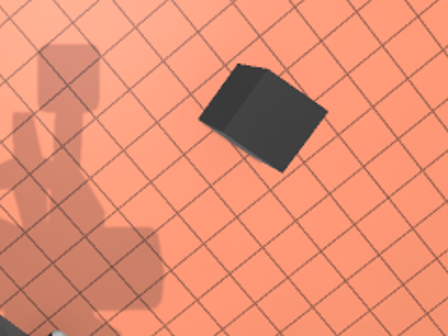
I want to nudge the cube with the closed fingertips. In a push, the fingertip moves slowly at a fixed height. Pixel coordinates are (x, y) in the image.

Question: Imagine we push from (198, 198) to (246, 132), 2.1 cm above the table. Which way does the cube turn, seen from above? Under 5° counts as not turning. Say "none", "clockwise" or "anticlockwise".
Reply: none

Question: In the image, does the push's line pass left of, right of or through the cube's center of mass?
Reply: Through it

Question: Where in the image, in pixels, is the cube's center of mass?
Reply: (259, 115)

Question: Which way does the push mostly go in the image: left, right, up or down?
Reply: up
